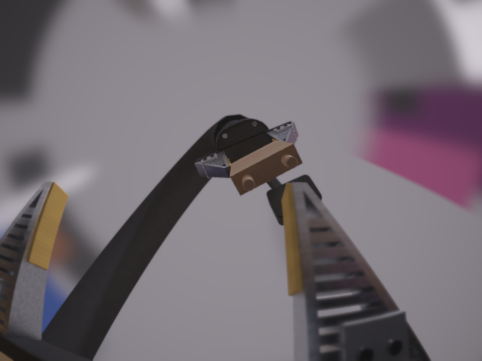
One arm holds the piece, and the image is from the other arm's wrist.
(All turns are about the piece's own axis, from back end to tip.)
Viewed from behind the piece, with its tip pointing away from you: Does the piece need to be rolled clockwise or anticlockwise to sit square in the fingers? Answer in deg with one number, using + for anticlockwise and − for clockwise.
5
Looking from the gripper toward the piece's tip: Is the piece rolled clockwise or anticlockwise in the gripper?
Clockwise
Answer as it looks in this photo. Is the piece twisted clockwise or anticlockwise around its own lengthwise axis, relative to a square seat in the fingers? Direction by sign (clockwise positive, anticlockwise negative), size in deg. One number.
-5
